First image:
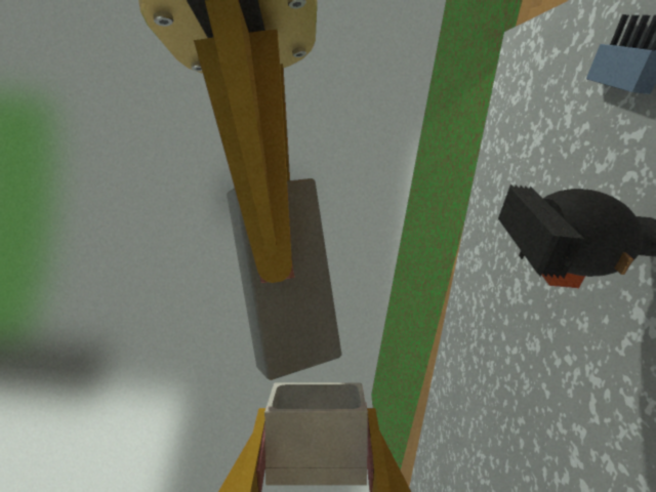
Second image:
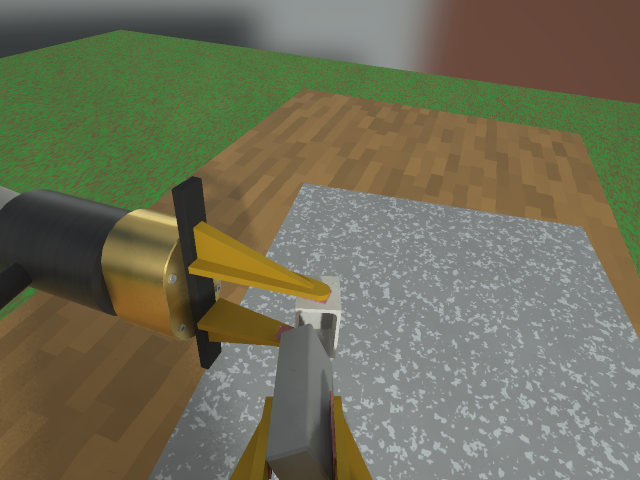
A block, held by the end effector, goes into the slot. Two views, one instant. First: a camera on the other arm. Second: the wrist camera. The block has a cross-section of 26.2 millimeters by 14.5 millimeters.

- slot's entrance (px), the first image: [317, 395]
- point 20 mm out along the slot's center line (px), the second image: [316, 369]
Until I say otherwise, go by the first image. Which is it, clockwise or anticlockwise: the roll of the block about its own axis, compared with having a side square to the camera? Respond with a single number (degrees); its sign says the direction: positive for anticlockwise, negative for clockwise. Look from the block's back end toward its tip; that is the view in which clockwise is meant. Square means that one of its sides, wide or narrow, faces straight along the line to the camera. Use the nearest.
18
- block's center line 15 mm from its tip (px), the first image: [292, 319]
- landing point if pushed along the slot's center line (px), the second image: [308, 326]
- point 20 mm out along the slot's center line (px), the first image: [316, 340]
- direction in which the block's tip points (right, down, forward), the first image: [0.15, 0.98, 0.09]
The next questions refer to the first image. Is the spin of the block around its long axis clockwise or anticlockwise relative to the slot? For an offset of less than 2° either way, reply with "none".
anticlockwise
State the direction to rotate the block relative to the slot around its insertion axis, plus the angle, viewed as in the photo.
clockwise, 25°
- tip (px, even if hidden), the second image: [307, 348]
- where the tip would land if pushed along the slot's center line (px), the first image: [299, 401]
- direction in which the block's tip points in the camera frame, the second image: [-0.01, -0.42, 0.91]
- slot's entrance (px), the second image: [316, 335]
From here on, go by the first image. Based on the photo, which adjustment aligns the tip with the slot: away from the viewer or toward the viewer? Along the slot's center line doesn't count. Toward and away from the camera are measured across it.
away
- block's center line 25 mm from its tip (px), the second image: [305, 392]
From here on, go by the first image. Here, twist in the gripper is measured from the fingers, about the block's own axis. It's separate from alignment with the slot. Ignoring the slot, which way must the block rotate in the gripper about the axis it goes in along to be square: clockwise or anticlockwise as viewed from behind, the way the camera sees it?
clockwise
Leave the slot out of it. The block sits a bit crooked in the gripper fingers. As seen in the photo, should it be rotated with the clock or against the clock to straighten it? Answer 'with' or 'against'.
with
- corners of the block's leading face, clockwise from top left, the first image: [259, 368], [324, 348], [340, 357], [270, 380]
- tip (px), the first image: [299, 363]
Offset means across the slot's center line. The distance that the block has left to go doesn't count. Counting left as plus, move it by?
-6 mm
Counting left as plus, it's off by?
6 mm
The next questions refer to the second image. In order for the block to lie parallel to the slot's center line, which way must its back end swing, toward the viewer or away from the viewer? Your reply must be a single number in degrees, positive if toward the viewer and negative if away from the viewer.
-9
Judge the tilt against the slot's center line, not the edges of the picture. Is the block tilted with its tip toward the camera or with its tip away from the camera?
It's tilted 9° with its tip away from the camera.
